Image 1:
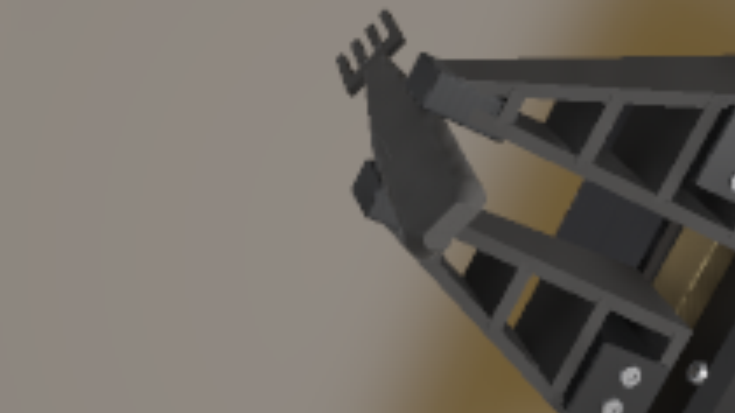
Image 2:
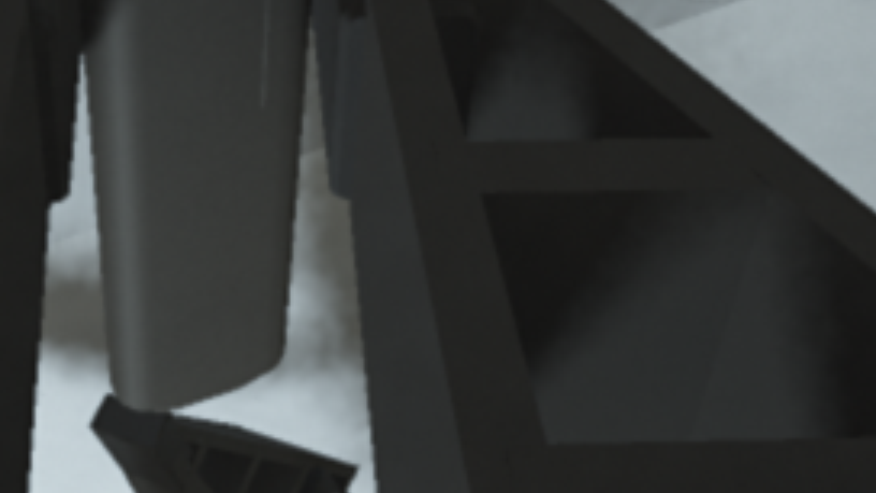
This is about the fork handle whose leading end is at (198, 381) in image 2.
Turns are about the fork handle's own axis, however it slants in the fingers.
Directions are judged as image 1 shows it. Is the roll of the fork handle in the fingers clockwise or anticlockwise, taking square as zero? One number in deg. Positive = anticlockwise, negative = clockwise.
-18

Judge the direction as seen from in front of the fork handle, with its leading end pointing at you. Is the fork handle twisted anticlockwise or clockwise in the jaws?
Clockwise

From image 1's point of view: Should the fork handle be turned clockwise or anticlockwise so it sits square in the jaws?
Anticlockwise

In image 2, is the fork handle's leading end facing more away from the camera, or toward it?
Away

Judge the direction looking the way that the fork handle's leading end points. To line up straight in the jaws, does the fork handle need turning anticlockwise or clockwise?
Clockwise
